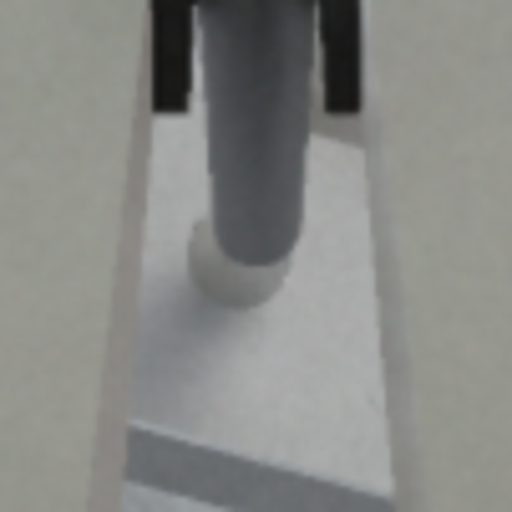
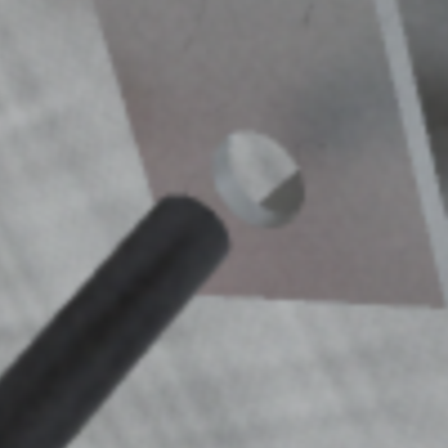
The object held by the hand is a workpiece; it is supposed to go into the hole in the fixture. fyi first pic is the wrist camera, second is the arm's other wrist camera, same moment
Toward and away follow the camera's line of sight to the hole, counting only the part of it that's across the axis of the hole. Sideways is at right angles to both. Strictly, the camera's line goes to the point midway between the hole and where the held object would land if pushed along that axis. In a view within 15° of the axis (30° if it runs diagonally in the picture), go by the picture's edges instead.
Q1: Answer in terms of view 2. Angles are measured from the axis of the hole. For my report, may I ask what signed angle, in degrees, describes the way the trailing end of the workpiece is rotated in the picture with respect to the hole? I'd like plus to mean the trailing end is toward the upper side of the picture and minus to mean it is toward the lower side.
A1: -8°
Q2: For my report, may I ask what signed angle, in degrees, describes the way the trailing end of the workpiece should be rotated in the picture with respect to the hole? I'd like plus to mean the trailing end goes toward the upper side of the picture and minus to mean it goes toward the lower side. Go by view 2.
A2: +8°
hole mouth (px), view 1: [239, 254]
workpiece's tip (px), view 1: [257, 221]
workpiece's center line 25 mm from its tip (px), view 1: [257, 138]
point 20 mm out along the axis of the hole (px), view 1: [266, 194]
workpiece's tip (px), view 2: [189, 231]
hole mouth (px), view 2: [257, 180]
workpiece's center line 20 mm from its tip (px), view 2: [79, 359]
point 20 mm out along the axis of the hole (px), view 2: [139, 277]
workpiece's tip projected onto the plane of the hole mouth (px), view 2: [255, 178]
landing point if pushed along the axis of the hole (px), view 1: [242, 254]
